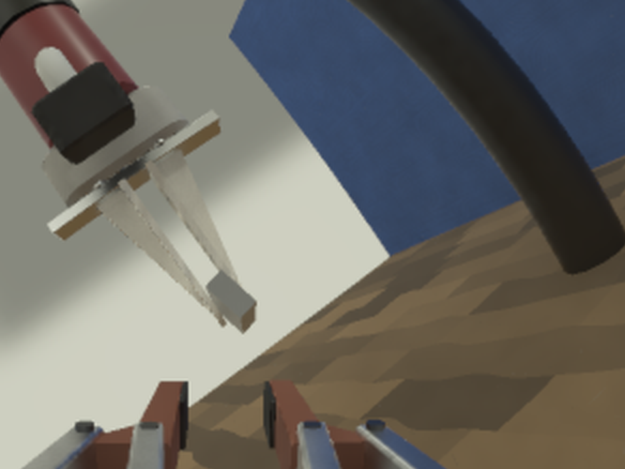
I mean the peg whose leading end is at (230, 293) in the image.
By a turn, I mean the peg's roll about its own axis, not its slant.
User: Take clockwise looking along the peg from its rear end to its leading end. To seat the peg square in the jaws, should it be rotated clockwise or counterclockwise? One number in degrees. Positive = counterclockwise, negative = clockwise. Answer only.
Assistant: 12.6
